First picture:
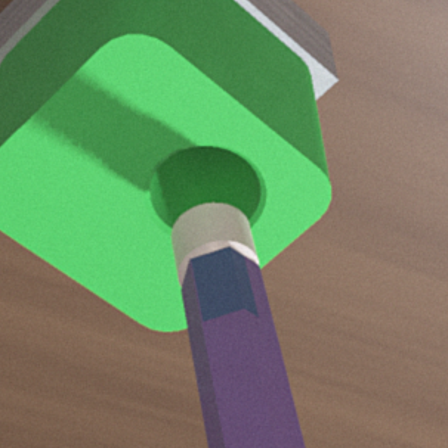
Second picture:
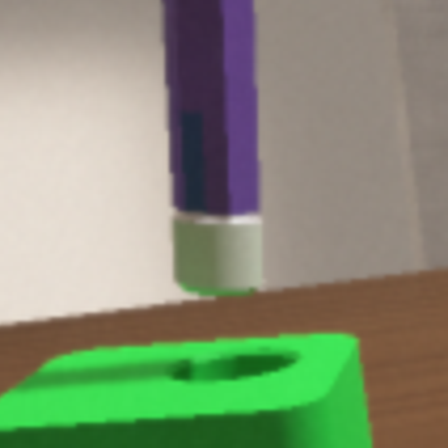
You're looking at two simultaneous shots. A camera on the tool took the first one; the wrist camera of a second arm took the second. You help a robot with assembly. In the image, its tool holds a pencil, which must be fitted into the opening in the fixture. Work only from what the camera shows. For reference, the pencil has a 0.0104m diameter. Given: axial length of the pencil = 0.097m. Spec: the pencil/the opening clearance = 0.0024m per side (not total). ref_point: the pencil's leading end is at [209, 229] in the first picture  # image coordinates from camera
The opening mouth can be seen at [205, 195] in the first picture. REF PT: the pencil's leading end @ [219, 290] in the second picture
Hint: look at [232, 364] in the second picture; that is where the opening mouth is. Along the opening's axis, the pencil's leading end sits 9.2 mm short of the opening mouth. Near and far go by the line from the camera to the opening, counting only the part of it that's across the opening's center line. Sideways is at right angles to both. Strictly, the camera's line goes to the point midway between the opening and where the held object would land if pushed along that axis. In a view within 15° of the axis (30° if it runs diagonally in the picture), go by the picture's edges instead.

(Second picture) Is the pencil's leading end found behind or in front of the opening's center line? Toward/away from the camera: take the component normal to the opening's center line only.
behind
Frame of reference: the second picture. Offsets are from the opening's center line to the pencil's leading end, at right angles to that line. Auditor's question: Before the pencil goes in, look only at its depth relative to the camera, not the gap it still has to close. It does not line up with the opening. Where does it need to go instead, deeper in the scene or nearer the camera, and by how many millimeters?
Nearer the camera, 0.9 mm
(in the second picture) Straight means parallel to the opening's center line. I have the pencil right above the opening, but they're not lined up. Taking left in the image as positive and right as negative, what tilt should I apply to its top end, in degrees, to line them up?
8°
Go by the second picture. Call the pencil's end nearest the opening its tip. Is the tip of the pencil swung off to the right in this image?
No.
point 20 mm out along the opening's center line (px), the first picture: [208, 284]
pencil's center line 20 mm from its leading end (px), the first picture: [231, 333]
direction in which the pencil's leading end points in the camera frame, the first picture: [-0.23, -0.62, 0.75]
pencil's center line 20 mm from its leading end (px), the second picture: [212, 122]
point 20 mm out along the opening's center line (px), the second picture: [203, 202]
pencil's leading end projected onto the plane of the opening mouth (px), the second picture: [232, 362]
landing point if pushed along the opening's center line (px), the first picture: [208, 191]
